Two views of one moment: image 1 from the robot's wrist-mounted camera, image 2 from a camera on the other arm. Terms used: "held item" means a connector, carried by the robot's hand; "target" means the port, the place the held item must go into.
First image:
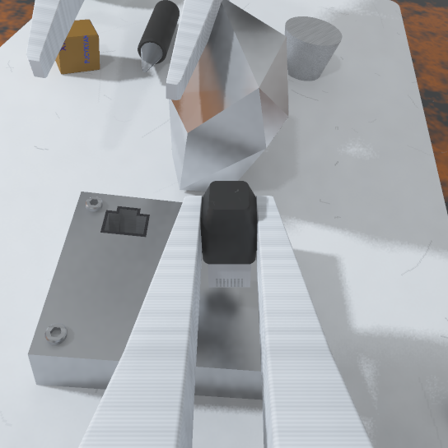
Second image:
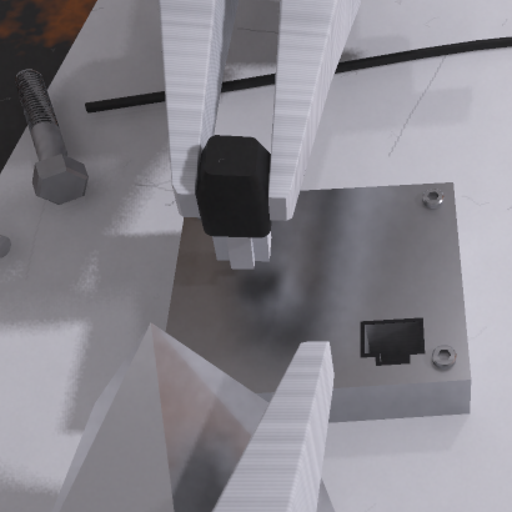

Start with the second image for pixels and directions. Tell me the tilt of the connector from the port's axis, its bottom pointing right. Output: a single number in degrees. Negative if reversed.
-8.1
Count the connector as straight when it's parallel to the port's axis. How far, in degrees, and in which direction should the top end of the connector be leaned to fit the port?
8.1° to the left
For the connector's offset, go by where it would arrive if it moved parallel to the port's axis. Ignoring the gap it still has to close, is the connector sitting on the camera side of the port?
No
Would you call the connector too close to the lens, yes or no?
No
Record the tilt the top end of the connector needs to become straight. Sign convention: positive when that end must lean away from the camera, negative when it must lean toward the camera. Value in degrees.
4.8°
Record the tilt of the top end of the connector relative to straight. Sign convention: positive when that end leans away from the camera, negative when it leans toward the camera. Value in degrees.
-4.8°
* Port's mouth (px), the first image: (125, 223)
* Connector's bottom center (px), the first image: (229, 277)
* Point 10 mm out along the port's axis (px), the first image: (126, 202)
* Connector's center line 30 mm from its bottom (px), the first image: (229, 204)
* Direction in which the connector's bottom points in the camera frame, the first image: [0.00, 0.77, 0.64]
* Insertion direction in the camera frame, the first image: [-0.16, 0.73, 0.66]
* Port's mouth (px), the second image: (392, 337)
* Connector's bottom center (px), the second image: (244, 249)
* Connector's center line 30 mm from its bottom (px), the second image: (233, 166)
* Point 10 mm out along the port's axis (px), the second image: (389, 314)
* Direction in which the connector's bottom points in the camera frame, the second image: [-0.16, 0.52, 0.84]
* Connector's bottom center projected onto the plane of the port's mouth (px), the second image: (251, 266)
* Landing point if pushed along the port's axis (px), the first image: (225, 291)
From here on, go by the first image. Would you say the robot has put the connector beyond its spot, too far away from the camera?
No
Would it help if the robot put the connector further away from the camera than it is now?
Yes
